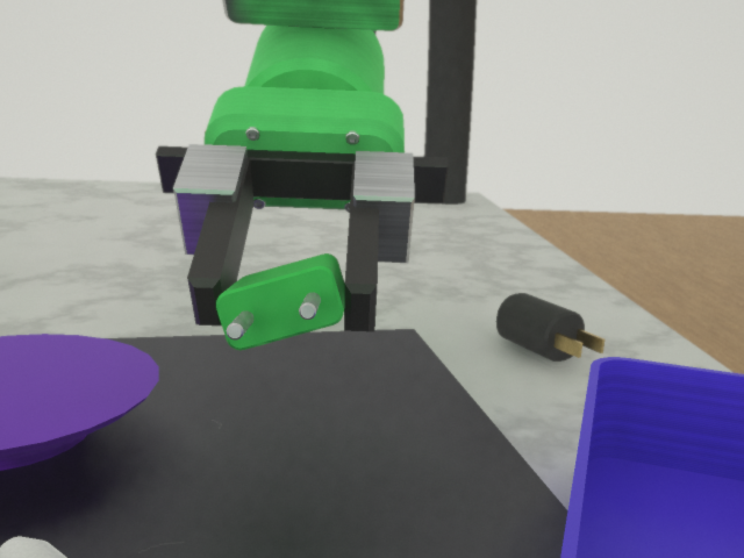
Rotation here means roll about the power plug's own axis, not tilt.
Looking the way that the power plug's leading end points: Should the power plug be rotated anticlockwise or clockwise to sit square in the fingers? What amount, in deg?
18° anticlockwise
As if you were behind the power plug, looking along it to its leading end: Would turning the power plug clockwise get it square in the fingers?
no
